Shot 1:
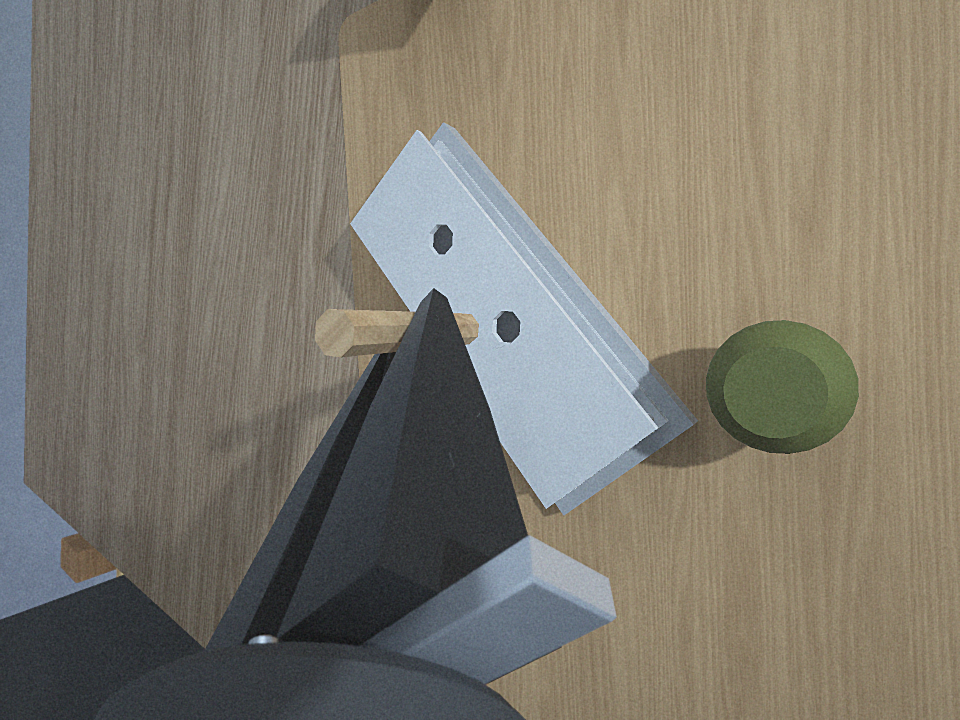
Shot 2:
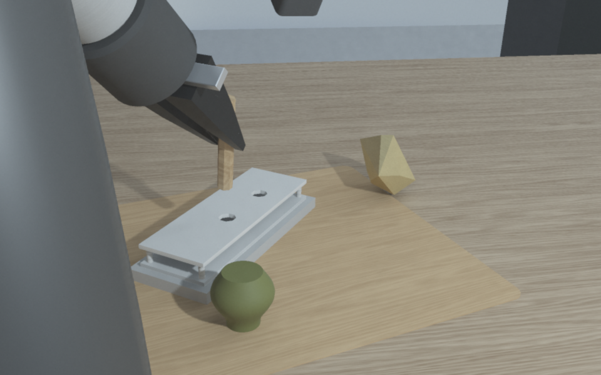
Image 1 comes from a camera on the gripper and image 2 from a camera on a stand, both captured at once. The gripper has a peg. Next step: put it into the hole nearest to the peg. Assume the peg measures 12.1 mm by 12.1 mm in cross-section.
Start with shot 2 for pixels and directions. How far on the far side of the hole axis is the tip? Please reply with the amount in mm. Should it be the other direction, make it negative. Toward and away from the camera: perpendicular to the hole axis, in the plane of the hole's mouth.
2.9
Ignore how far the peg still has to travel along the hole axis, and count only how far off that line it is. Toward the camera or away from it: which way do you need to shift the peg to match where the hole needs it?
Toward
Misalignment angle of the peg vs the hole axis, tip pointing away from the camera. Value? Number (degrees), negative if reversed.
9
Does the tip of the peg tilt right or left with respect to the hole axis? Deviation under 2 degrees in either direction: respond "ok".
left
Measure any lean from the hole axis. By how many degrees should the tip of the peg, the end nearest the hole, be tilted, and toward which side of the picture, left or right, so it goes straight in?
3° to the right
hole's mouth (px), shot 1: (506, 327)
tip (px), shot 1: (464, 328)
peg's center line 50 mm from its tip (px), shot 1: (399, 330)
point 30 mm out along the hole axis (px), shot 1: (468, 327)
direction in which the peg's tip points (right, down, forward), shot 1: [0.39, -0.07, 0.92]
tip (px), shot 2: (224, 186)
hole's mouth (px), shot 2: (227, 217)
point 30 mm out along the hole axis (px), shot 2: (226, 185)
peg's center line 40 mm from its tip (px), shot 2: (225, 145)
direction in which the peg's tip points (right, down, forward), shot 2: [-0.08, 0.83, 0.56]
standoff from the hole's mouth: 27.9 mm
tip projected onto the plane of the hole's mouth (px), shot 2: (225, 215)
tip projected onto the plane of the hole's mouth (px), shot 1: (499, 327)
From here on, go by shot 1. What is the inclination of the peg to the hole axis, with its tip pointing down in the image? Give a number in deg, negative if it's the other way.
0
